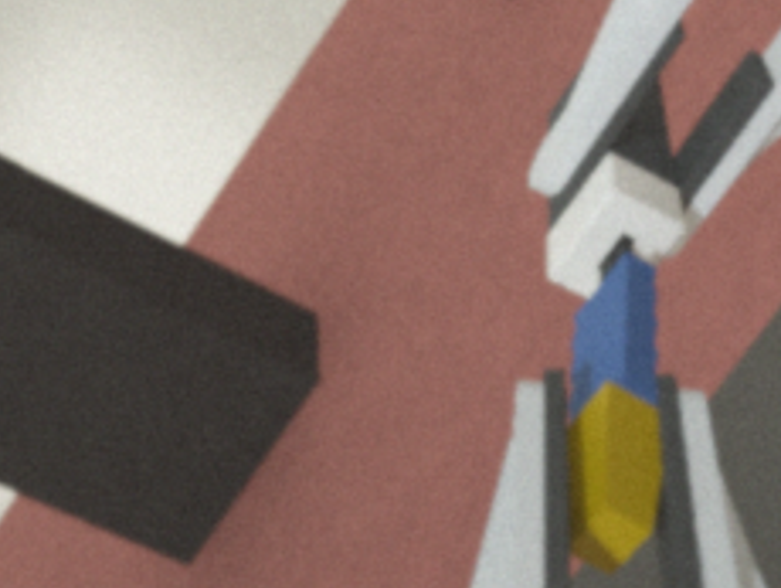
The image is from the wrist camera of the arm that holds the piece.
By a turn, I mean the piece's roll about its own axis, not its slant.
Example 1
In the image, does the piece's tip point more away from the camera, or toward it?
Away
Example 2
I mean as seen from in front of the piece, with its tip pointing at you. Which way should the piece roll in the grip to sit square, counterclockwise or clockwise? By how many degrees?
Clockwise, 29°
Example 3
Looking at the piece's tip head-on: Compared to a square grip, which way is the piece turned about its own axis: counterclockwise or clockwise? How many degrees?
Counterclockwise, 29°
